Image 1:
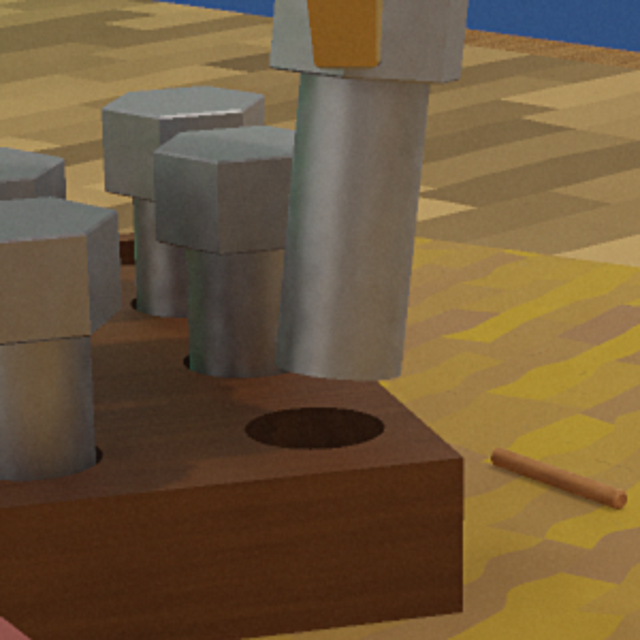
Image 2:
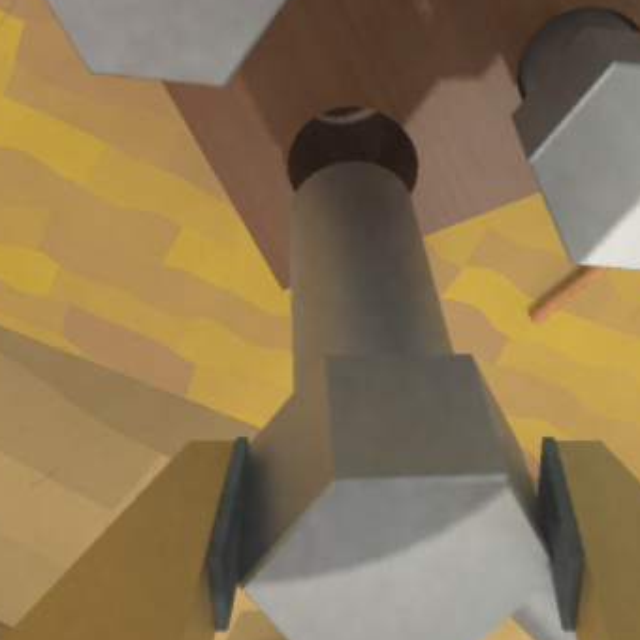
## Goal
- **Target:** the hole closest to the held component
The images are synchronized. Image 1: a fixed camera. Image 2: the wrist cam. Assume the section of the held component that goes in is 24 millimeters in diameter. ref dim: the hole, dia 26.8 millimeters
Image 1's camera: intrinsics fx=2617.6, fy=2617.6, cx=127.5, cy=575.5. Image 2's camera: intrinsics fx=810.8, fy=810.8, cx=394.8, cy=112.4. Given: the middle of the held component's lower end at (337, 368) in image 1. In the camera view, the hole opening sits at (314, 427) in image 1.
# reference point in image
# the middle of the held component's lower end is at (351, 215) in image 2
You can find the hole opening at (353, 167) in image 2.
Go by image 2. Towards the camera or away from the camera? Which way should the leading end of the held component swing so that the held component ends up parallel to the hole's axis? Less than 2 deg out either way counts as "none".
away

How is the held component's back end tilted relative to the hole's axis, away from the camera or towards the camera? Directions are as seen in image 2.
away

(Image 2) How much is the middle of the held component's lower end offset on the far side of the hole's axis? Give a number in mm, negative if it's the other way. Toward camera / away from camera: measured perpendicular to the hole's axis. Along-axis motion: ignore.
4.5

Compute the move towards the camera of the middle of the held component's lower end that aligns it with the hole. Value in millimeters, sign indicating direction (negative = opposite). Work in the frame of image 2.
4.5

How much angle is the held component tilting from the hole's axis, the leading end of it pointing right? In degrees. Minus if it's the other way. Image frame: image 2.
-8

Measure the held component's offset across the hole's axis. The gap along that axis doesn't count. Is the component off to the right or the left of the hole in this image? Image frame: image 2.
The right

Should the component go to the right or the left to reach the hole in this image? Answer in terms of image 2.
The left
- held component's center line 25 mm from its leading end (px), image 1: (350, 236)
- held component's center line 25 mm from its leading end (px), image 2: (363, 299)
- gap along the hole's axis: 11.8 mm
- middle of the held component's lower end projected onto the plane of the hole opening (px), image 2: (354, 187)
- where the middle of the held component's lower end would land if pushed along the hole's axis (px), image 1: (338, 428)
